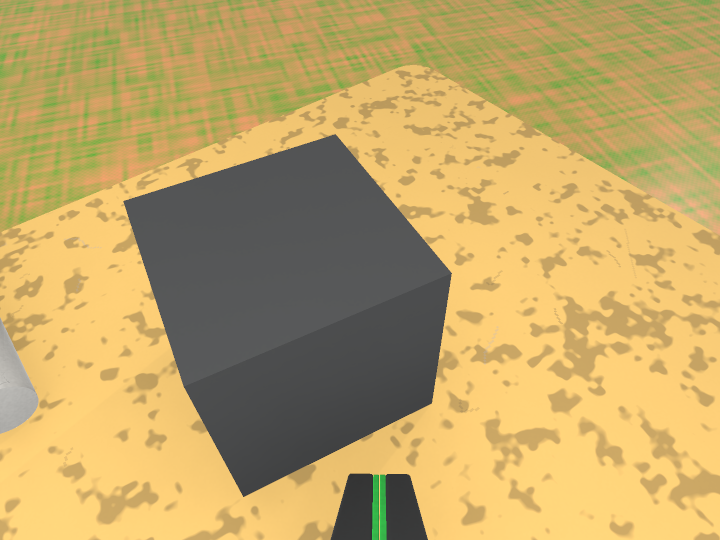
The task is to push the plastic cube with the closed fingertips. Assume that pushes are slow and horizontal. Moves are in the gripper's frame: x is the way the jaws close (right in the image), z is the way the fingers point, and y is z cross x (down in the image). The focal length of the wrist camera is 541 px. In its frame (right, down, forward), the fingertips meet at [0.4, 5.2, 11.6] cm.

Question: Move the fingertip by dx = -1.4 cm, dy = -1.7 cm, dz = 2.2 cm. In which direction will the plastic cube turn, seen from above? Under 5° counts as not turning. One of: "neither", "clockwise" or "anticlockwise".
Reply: neither

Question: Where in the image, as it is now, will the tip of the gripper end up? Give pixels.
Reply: [323, 394]

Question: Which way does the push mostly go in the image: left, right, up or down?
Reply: up

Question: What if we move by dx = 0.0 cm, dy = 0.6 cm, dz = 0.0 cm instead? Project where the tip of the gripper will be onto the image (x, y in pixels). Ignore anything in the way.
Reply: [379, 536]
